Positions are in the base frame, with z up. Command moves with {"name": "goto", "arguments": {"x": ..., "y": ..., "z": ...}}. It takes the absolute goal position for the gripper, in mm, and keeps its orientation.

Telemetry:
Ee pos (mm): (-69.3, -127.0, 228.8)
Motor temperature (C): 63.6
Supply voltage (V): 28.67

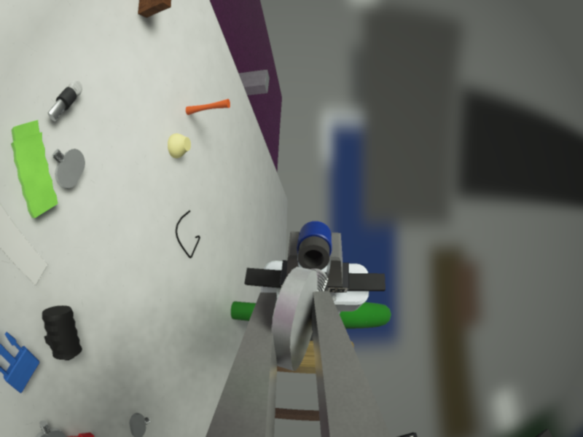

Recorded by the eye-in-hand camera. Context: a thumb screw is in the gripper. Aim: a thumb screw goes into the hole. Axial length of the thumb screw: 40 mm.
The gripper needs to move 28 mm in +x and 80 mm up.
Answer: {"name": "goto", "arguments": {"x": -41.3, "y": -127.0, "z": 308.8}}
